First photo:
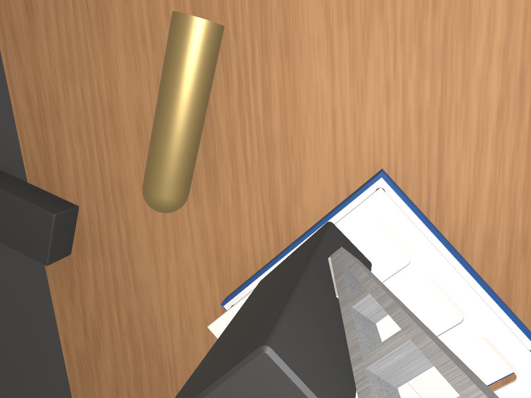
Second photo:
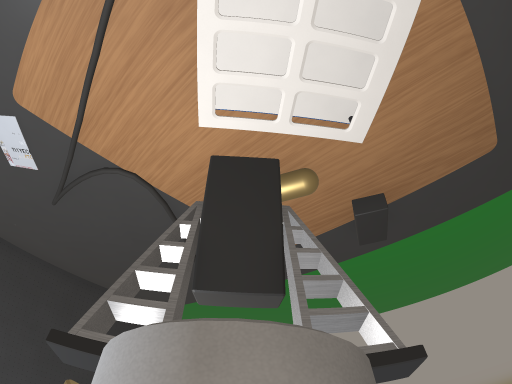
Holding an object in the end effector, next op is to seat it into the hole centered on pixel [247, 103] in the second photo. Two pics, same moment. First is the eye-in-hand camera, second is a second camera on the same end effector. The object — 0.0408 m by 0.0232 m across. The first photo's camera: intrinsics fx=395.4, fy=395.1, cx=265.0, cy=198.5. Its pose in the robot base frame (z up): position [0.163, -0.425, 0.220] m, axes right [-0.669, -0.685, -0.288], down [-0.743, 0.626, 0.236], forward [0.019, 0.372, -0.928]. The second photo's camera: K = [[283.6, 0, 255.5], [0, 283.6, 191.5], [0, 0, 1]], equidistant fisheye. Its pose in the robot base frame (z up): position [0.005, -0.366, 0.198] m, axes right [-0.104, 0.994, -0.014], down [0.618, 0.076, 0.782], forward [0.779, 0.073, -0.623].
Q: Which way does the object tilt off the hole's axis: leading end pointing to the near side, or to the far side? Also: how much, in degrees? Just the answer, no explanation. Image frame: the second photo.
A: near side, 0.6 degrees

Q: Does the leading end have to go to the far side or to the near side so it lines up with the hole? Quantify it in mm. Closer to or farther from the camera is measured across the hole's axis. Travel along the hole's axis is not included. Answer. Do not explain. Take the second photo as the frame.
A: near side, 20 mm
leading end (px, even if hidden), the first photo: [313, 273]
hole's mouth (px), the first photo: [358, 267]
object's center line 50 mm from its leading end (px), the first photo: [279, 348]
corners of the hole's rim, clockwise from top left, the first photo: [307, 272], [375, 220], [413, 262], [342, 311]
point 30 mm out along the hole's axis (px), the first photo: [352, 296]
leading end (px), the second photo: [244, 169]
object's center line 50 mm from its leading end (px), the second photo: [240, 241]
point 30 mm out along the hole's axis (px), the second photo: [245, 131]
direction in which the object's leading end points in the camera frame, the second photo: [0.01, -0.79, 0.61]
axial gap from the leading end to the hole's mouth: 42 mm
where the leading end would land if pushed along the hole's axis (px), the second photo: [246, 127]
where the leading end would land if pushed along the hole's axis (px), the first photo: [328, 238]
